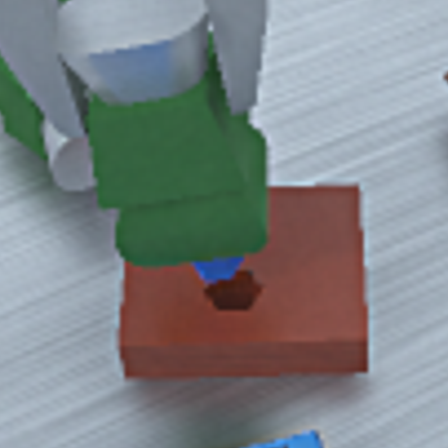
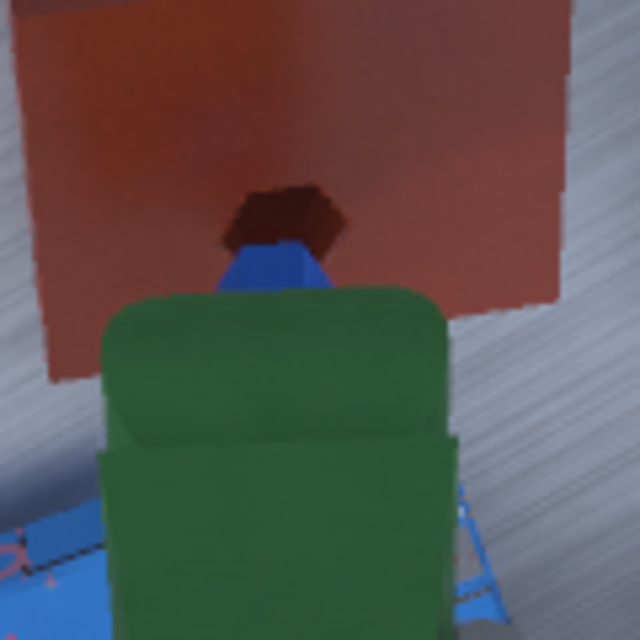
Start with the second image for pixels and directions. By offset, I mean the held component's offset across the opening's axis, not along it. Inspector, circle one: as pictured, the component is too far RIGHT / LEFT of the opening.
Left
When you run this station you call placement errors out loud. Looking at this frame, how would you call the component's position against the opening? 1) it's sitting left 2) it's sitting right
1
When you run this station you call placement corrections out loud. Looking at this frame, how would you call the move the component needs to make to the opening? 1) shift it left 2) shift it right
2
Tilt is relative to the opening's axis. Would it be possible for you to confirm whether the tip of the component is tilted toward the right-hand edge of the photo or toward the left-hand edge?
It is tilted toward the right-hand edge.
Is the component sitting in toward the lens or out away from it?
in
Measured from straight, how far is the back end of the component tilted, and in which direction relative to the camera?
2°, toward the camera
